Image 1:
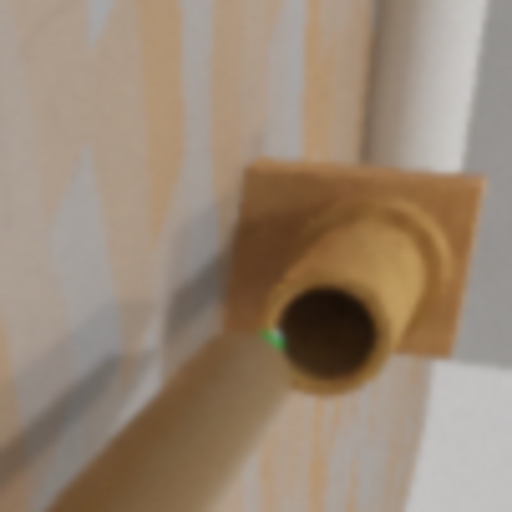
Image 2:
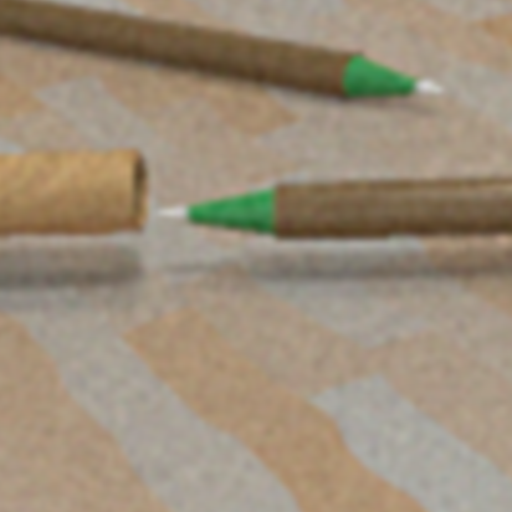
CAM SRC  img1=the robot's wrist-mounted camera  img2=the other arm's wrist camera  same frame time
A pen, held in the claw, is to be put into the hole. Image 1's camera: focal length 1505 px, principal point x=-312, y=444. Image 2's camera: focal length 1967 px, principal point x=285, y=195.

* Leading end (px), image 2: x=157, y=215
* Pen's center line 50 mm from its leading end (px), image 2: x=483, y=206
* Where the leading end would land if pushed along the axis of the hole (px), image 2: x=144, y=215
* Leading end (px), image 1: x=274, y=335
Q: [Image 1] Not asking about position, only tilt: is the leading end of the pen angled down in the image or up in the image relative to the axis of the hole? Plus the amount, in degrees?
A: 0°
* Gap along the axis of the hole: 2.0 mm
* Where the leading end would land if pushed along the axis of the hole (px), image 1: x=278, y=330
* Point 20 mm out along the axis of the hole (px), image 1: x=290, y=384
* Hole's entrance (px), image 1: x=323, y=334
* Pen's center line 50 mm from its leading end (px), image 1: x=154, y=487
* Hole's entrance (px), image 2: x=141, y=191
